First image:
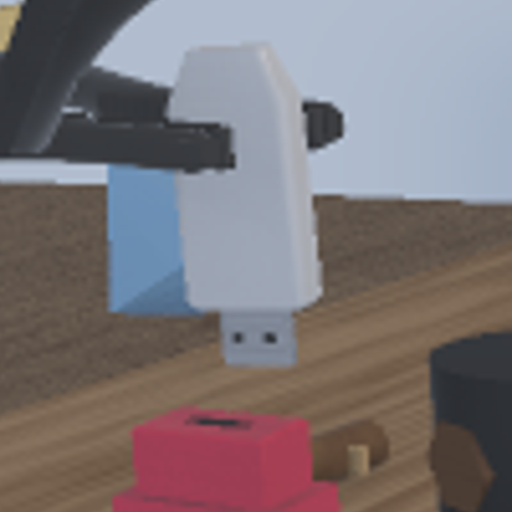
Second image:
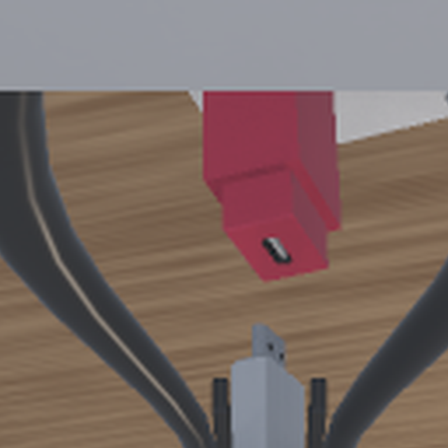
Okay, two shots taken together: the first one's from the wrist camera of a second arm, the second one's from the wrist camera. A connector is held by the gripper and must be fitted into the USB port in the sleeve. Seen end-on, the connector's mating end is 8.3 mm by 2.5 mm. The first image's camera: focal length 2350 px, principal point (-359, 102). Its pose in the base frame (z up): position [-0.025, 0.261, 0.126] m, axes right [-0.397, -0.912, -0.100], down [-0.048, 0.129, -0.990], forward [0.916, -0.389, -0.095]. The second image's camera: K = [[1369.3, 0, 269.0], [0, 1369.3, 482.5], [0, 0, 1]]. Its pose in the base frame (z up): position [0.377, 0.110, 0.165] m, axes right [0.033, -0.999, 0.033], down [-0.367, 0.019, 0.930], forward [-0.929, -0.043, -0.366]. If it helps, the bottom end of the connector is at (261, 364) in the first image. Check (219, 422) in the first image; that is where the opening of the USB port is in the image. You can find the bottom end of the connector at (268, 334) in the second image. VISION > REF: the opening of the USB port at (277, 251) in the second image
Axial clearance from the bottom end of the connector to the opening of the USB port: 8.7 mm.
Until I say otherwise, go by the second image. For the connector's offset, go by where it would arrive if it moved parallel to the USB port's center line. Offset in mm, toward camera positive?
-10.2 mm
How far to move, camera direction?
10.2 mm toward the camera.
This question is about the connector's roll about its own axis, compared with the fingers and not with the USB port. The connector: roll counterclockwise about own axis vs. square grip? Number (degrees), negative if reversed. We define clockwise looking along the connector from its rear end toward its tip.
28
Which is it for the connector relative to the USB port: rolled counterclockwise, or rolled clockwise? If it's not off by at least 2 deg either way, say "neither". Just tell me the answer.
Counterclockwise
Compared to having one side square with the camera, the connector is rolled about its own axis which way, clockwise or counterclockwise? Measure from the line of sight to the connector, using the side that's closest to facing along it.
Counterclockwise
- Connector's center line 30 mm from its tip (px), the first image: (233, 98)
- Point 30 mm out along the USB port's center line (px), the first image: (199, 167)
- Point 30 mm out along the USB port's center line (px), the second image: (284, 432)
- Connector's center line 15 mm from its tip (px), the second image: (268, 422)
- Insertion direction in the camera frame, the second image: [-0.03, -0.93, 0.37]
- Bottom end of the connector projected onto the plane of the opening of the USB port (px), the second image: (266, 285)
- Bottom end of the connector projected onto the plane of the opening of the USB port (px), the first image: (267, 440)
